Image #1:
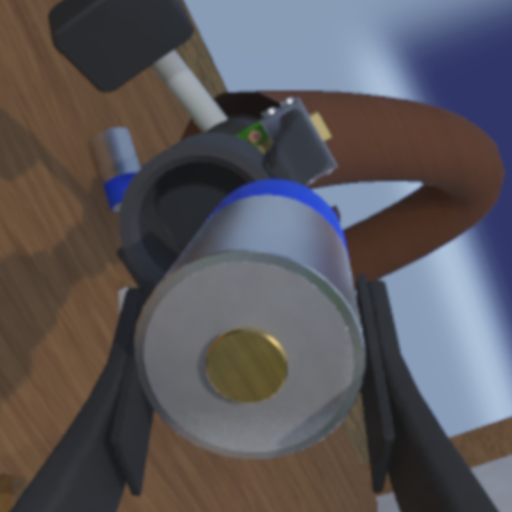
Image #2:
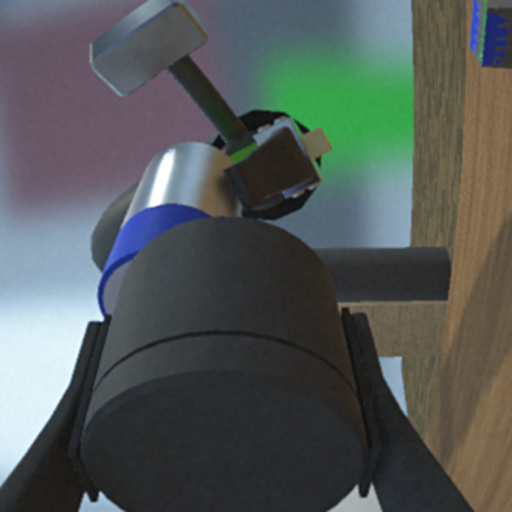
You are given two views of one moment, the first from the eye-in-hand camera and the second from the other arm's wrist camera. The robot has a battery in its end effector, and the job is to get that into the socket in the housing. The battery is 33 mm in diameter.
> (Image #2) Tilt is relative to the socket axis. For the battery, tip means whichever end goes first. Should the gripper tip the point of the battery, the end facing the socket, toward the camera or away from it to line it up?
Toward the camera
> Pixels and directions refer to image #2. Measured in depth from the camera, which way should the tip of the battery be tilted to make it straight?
Toward the camera
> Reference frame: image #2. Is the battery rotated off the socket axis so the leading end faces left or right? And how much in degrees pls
Left, 3°
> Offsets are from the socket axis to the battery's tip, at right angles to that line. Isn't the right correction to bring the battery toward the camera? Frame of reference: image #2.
Yes
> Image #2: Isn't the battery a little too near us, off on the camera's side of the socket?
No
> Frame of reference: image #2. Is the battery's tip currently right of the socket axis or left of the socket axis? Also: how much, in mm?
Left, 13.8 mm
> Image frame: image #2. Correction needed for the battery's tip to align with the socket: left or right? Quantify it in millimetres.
Right, 13.8 mm
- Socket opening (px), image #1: (199, 226)
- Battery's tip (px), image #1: (274, 248)
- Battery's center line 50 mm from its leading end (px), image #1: (254, 333)
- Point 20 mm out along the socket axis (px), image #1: (189, 246)
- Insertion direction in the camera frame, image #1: [0.03, -0.35, 0.94]
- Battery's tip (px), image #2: (163, 306)
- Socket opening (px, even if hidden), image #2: (227, 311)
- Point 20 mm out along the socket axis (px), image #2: (228, 256)
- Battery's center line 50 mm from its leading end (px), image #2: (188, 203)
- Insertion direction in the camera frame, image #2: [0.00, 0.67, -0.74]
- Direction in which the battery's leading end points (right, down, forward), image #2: [-0.04, 0.70, -0.72]
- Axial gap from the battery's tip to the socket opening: 16.3 mm
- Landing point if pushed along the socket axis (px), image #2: (156, 354)
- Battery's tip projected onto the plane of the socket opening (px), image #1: (274, 232)
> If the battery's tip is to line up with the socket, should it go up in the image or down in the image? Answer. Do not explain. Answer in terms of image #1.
Up
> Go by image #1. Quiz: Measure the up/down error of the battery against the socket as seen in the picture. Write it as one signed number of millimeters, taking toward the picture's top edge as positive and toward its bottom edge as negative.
-1.5 mm
